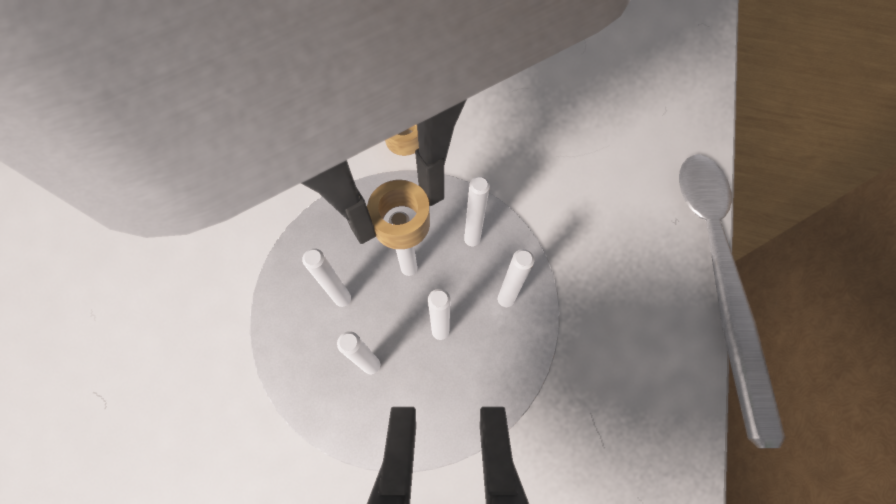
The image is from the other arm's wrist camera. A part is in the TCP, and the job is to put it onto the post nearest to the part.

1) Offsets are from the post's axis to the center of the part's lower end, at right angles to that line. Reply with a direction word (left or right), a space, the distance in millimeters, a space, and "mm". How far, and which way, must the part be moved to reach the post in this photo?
left 0.7 mm
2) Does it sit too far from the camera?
No.
